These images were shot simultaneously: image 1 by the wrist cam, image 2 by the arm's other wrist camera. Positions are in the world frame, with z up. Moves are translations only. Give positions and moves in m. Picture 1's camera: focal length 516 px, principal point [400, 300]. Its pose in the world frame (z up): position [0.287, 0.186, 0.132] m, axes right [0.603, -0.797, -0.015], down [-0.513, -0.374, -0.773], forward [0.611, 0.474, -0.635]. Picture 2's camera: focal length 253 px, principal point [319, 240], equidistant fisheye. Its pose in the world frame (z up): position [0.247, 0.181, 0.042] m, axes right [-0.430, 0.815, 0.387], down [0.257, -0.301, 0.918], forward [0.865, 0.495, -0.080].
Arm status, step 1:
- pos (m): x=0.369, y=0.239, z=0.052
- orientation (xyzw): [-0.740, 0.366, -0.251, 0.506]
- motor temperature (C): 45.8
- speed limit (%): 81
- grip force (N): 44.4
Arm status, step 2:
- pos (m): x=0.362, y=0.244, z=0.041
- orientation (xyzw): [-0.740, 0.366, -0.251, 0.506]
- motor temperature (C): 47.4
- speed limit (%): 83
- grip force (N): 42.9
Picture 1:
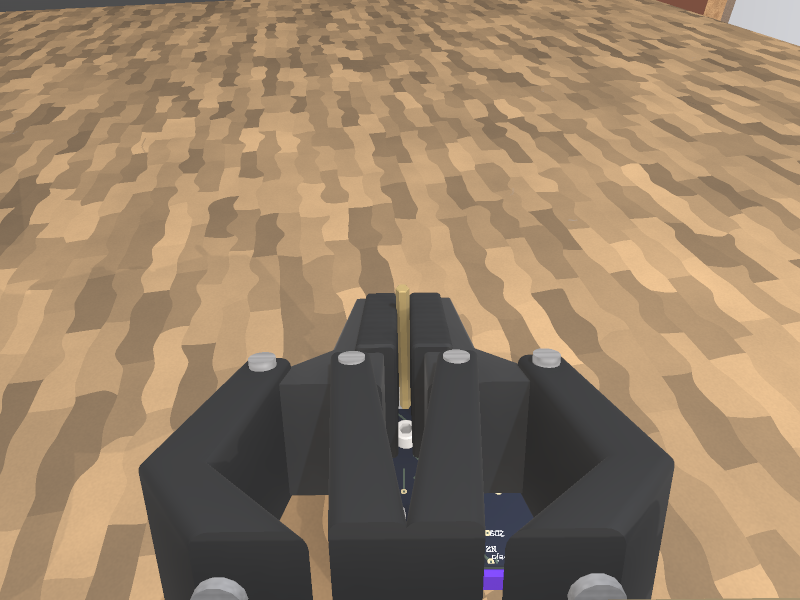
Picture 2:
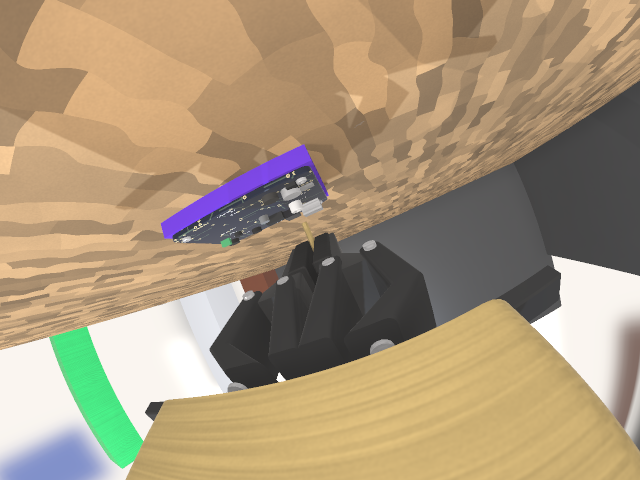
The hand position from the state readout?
x=0.362, y=0.244, z=0.041
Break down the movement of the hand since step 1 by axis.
x=-0.007, y=0.005, z=-0.011
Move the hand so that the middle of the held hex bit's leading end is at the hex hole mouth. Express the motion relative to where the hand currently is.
x=-0.002, y=-0.002, z=-0.006
